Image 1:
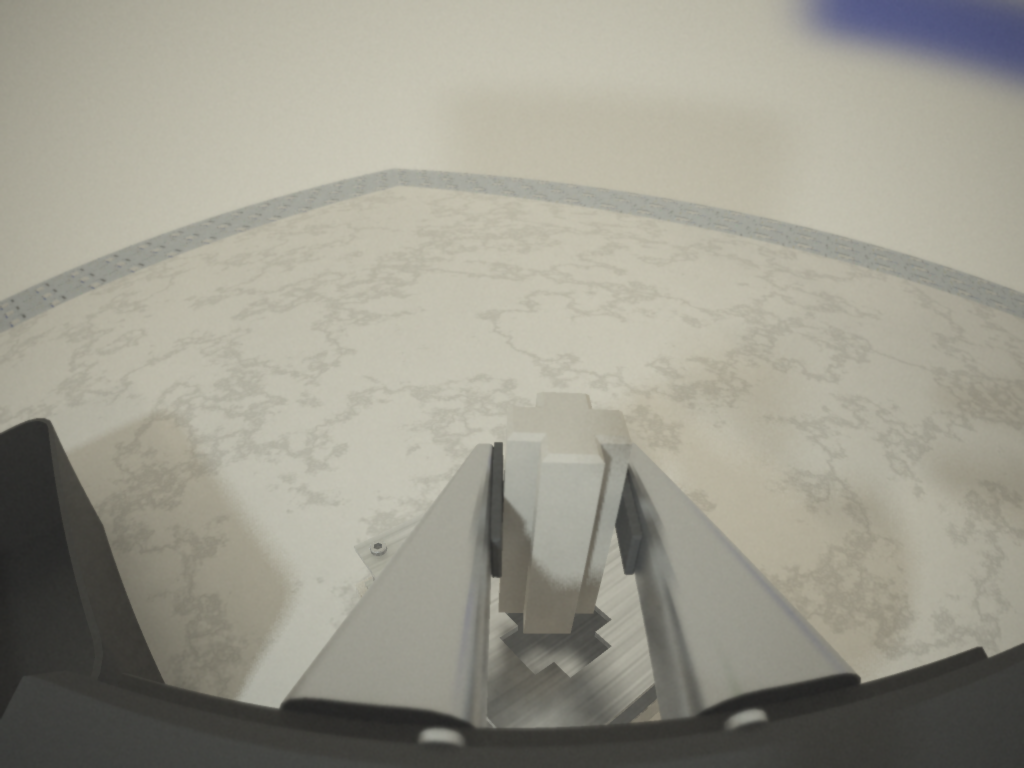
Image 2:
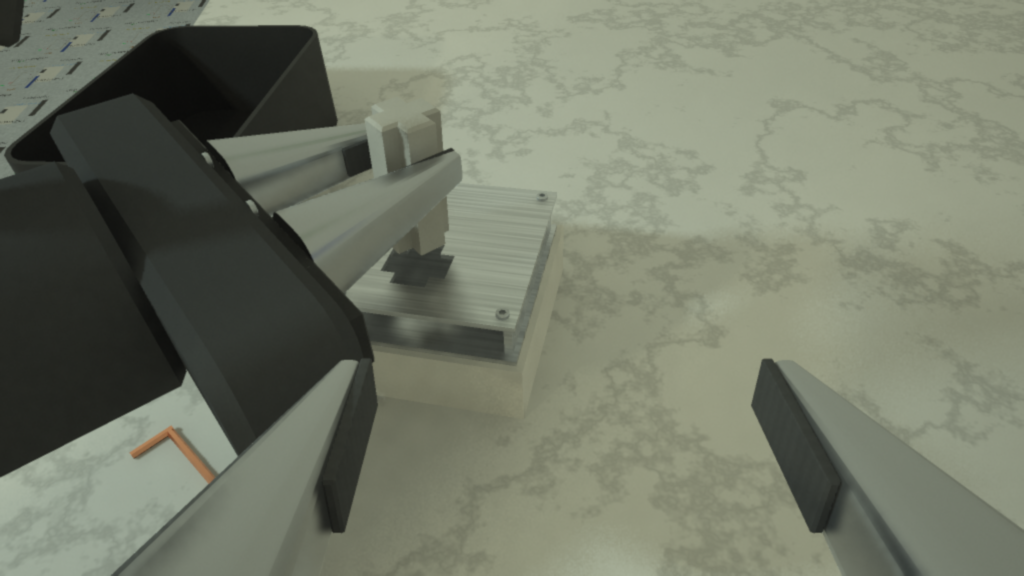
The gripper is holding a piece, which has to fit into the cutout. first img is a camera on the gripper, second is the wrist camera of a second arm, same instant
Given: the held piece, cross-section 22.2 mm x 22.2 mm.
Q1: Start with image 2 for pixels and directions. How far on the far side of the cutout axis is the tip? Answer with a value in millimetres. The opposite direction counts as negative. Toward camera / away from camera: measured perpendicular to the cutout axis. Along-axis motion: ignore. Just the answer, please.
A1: 4.3
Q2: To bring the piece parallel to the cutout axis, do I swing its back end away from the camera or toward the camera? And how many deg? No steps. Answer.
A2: Away, 2 degrees
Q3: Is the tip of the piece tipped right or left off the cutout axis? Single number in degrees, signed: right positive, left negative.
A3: -2
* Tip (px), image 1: [544, 598]
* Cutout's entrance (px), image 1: [556, 629]
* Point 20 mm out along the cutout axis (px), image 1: [562, 580]
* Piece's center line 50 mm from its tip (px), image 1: [567, 428]
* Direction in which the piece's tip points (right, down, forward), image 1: [-0.05, 0.87, 0.50]
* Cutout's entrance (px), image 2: [417, 263]
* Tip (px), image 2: [417, 237]
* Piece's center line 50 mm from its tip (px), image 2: [403, 116]
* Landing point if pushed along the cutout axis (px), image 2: [420, 255]
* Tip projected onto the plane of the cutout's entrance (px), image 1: [543, 619]
